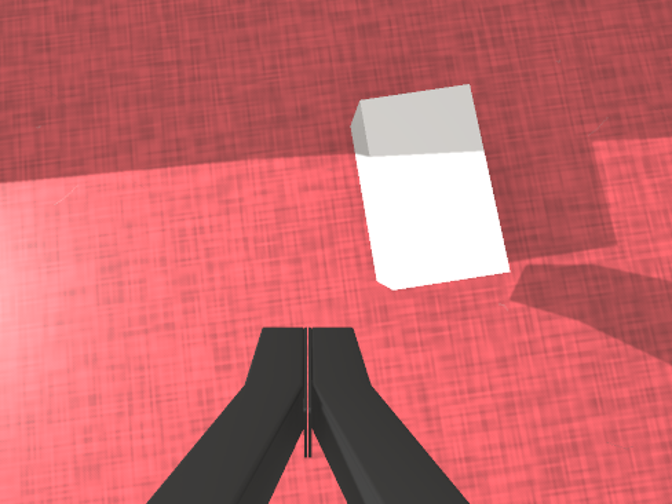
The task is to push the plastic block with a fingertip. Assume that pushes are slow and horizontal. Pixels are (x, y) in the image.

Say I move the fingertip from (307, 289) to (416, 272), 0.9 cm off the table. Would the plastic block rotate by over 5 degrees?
Yes.
